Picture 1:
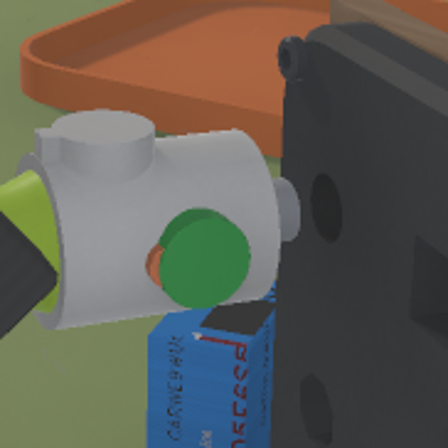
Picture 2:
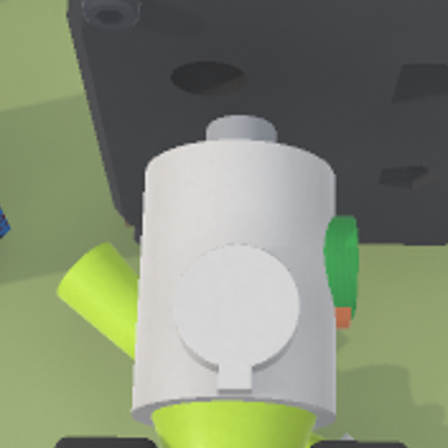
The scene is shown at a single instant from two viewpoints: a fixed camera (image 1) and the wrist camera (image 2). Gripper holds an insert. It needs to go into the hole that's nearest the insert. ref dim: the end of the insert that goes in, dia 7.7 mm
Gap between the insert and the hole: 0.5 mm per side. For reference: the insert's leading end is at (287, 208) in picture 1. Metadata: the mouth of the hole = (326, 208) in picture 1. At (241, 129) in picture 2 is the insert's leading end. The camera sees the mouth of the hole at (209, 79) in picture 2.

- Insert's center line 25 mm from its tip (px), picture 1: (90, 234)
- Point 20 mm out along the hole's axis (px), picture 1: (176, 228)
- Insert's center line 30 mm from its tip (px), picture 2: (234, 404)
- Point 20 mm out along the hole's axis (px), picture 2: (202, 246)
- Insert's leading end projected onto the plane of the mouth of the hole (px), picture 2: (242, 70)
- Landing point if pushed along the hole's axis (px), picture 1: (341, 201)
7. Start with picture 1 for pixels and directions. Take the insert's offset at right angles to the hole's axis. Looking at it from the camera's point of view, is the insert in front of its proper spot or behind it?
front
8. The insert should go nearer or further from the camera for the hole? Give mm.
Further, 4.4 mm.
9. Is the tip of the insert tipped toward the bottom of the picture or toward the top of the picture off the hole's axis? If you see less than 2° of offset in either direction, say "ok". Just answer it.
ok
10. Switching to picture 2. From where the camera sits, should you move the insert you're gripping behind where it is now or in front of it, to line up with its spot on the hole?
Behind
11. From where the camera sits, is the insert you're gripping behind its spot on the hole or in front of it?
In front
